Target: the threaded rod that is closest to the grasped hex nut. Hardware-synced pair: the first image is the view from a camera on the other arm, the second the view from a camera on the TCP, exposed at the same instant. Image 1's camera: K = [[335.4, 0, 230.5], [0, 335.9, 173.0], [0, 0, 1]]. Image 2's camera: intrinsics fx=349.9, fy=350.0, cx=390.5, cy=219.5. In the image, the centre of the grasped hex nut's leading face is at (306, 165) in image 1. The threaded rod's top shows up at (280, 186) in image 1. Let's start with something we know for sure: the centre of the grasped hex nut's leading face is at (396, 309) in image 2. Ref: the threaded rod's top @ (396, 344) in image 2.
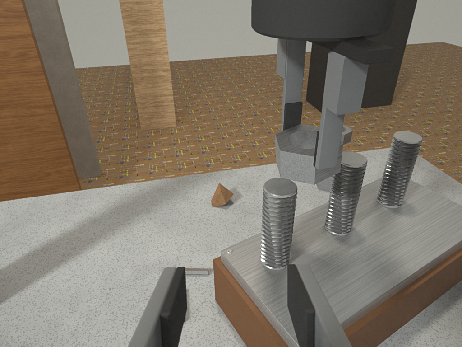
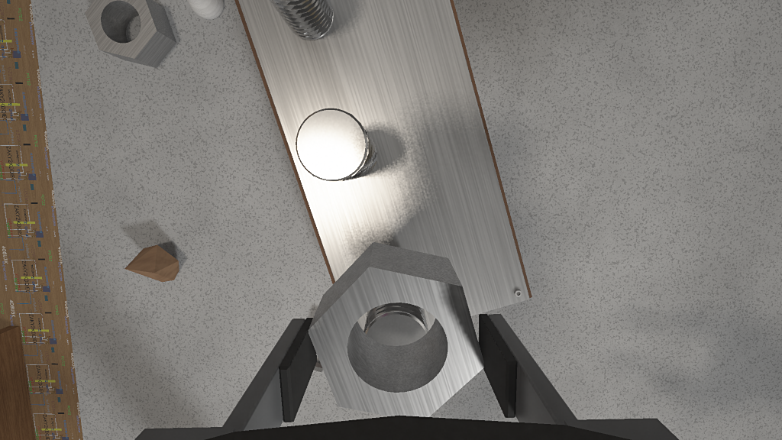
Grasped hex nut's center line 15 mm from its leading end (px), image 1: (307, 146)
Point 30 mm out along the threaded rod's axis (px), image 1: (283, 147)
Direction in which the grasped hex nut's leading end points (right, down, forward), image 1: [0.09, 0.83, 0.55]
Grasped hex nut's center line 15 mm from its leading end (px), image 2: (397, 336)
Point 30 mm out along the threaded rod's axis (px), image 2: (397, 401)
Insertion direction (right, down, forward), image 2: [0.01, -0.14, 0.99]
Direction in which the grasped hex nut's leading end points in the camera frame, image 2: [0.00, -0.22, 0.97]
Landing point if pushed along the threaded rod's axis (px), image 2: (395, 294)
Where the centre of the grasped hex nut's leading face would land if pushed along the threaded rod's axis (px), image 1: (304, 182)
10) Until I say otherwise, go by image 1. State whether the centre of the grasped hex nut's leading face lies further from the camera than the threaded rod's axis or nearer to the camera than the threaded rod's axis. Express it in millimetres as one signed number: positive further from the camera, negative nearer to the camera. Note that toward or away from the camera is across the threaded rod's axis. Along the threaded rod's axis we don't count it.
8.2
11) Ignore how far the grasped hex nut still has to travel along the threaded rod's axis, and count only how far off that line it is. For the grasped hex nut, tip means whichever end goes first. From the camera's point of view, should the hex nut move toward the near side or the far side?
Toward the near side.
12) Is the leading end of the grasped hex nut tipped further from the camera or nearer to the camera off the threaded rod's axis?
Further
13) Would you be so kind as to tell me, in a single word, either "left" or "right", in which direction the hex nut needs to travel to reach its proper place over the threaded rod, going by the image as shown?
left
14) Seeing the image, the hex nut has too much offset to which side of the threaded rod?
The right
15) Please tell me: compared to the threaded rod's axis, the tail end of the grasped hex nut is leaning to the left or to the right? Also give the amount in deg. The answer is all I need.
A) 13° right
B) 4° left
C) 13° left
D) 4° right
B
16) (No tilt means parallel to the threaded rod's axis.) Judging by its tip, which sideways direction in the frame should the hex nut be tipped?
Left
